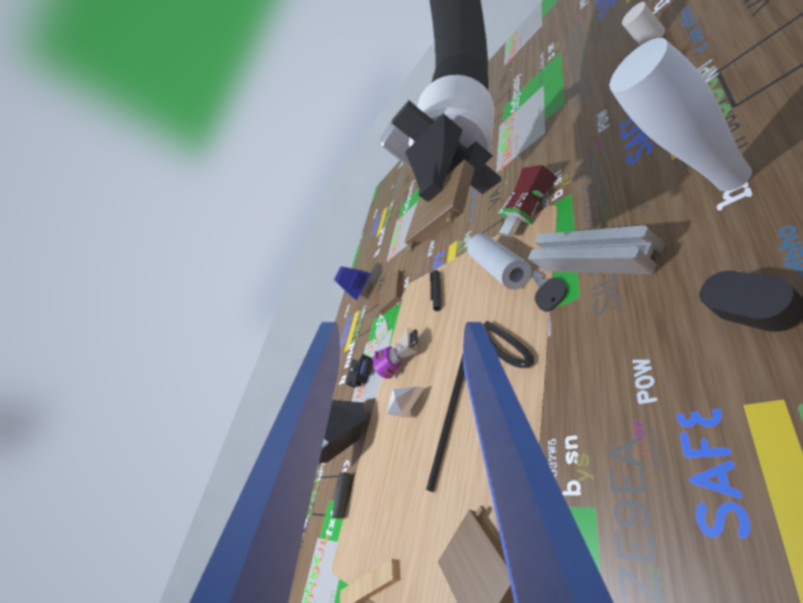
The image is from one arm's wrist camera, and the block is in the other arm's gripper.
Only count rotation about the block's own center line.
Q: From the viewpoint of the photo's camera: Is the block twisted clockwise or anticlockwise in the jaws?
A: Anticlockwise

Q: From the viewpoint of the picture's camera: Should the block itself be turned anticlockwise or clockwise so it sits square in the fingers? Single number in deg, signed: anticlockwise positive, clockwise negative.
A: -2

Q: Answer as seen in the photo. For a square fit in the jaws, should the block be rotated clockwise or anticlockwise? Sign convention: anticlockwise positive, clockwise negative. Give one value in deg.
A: -2
